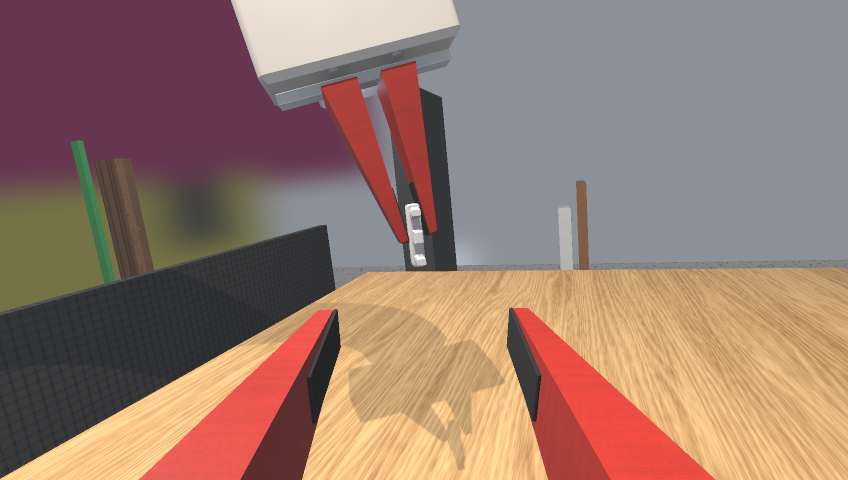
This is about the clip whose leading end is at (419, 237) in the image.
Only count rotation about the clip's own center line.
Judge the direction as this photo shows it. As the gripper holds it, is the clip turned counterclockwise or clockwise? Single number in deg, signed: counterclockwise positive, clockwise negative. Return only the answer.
-12
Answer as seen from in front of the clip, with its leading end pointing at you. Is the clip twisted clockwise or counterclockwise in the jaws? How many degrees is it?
12° clockwise
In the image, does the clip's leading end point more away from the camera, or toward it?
toward
